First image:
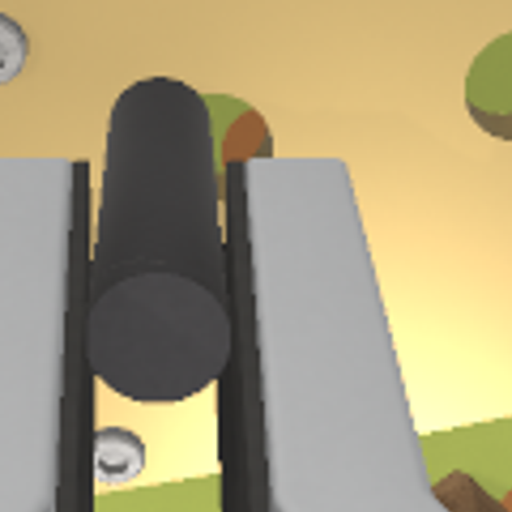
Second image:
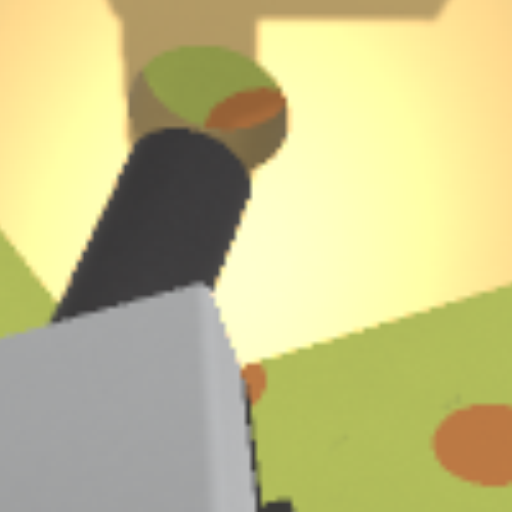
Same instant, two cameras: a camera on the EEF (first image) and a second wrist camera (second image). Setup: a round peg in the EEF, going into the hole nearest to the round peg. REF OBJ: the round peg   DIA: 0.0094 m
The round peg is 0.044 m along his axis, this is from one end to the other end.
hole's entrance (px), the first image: (211, 149)
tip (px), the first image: (159, 125)
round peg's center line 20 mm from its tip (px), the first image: (159, 205)
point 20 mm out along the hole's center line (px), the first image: (221, 261)
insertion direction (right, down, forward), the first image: [0.00, -0.48, 0.88]
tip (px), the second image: (189, 178)
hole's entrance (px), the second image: (208, 113)
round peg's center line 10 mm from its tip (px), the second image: (148, 271)
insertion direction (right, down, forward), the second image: [0.20, -0.70, 0.69]
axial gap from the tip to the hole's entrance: 0.8 mm
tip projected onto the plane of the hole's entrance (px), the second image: (190, 171)
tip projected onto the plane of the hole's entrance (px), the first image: (159, 122)

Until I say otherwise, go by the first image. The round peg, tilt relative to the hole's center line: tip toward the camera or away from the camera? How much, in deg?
8° away

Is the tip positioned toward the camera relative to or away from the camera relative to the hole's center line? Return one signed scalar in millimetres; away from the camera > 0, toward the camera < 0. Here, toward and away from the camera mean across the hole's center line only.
-3.2

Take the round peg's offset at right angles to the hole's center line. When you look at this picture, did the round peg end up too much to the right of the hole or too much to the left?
left

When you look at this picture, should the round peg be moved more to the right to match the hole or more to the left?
right

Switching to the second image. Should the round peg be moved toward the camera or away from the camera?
toward the camera
